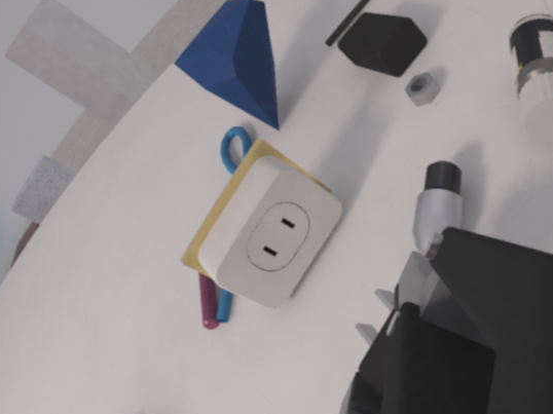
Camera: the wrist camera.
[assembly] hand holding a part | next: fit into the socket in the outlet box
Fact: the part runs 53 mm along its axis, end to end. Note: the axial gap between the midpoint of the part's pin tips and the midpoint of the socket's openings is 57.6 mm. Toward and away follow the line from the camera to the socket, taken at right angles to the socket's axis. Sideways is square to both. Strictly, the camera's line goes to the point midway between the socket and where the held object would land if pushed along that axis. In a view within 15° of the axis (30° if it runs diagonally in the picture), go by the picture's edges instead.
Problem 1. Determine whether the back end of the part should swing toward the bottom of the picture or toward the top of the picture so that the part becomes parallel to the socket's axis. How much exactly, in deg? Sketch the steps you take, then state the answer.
Tip at (372, 308)
10 mm back along its center line: (389, 328)
If it were straight, that would be at (392, 324)
The difference has a component of 5.7 px toward the bottom of the picture
At about 3.45 px/mm, that's 5.7 / 3.45 = 1.7 mm
Its back end leans asin(1.7 / 10) = 10° that way, so its tip points toward the top of the picture
Final answer: Up, 10°
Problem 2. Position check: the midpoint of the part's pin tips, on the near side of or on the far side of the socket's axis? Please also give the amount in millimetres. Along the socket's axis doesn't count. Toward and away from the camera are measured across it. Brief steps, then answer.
Tip at (372, 308), socket at (279, 237)
Gap along the axis ≈ 57.6 mm
Pushed straight in, it lands at (284, 240)
Its miss has a component of 6.0 px to the far side
Scale that way ≈ 2.12 px/mm
Offset = 6.0 / 2.12 = 2.8 mm
Final answer: Far side, 2.8 mm
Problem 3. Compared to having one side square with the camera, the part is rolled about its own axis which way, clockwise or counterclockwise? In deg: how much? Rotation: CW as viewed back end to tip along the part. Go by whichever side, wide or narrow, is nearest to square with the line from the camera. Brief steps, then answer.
Across its tip, its midline runs from (361, 326) to (383, 289)
Square to the camera, that would run from (354, 323) to (390, 293)
So it's rolled about 29° counterclockwise
Final answer: Counterclockwise, 29°
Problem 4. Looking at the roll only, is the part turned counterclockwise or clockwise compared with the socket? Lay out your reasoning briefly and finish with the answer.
Across its tip, its midline runs from (361, 326) to (383, 289)
Matched to the socket, that would run from (357, 325) to (387, 290)
So it's rolled about 14° counterclockwise
Final answer: Counterclockwise
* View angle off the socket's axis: 35°
